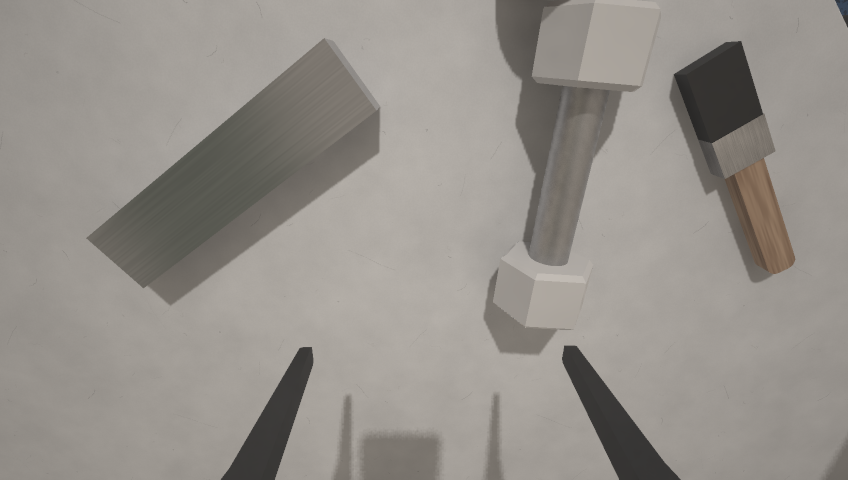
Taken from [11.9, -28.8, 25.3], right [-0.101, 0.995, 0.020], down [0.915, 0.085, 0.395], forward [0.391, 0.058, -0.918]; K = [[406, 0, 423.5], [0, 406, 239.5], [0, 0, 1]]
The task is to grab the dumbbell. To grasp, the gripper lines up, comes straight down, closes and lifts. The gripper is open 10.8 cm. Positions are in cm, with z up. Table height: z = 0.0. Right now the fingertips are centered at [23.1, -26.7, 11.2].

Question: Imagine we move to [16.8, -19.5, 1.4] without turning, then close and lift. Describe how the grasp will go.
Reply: It's held firmly, and lifts cleanly.

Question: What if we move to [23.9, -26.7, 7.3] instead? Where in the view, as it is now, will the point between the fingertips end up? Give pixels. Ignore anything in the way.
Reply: [433, 316]

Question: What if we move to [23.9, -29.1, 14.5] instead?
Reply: [376, 424]
